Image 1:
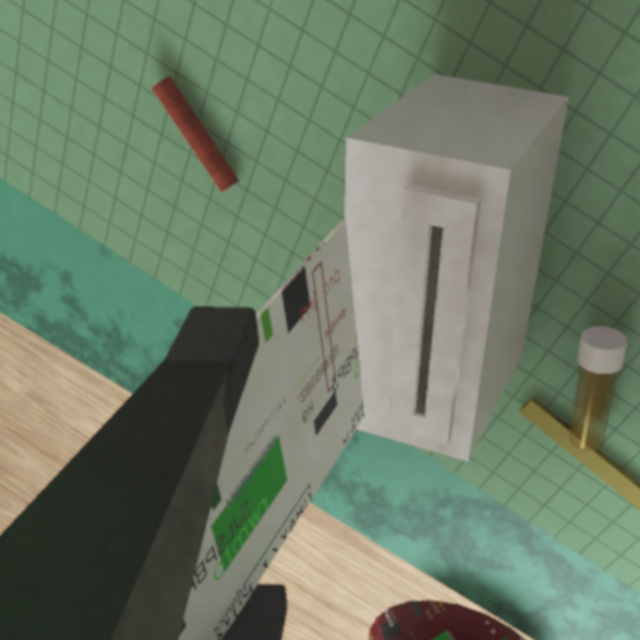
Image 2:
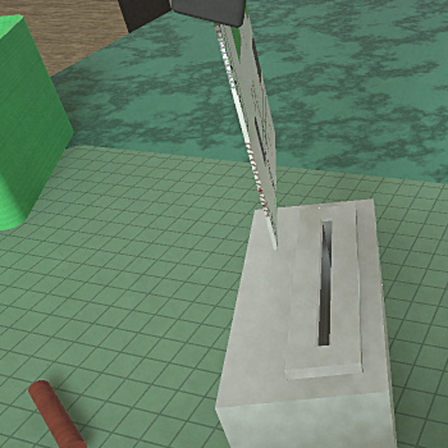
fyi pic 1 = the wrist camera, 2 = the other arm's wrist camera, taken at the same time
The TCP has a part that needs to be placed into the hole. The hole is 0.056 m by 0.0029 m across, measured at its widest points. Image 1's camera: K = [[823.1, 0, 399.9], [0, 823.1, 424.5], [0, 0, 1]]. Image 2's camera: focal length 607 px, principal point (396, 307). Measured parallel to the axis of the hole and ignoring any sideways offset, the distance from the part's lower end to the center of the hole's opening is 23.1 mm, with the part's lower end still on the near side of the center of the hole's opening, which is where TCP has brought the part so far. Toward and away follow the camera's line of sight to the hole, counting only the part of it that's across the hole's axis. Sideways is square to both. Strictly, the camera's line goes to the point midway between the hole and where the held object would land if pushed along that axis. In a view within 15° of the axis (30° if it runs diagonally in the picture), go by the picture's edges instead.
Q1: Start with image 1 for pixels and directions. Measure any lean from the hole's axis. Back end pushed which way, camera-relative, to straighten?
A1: Toward the camera.
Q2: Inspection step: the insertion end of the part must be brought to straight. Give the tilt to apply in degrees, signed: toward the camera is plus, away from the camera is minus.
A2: -4.4°
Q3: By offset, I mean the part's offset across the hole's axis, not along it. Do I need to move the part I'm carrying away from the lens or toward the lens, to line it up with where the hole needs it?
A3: I need to move it away from the lens.
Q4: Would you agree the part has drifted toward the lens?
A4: Yes
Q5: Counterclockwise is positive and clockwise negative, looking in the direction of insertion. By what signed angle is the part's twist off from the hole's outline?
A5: +4.4°
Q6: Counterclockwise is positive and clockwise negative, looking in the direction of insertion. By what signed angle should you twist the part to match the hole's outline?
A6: -4.4°
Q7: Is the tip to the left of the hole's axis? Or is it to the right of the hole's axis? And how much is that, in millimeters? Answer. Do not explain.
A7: 14.2 mm left
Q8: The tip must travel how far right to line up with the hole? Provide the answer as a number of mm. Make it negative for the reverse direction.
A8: 14.2
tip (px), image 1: (354, 326)
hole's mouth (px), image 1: (427, 328)
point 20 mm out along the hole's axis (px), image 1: (399, 368)
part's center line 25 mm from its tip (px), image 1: (306, 391)
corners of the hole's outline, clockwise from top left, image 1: (430, 225), (442, 228), (424, 416), (414, 413)
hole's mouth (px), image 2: (325, 274)
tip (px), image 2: (274, 185)
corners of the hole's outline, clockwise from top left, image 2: (322, 219), (331, 219), (329, 343), (317, 344)
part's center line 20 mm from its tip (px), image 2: (258, 116)
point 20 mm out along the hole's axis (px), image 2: (314, 212)
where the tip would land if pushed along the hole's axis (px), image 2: (290, 255)
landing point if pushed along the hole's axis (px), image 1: (391, 283)
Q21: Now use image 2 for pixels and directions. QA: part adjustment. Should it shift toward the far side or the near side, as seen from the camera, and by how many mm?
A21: Near side, 11.9 mm
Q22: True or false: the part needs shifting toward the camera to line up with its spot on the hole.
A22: True
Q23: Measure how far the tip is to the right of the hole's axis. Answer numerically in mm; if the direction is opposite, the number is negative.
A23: -8.7
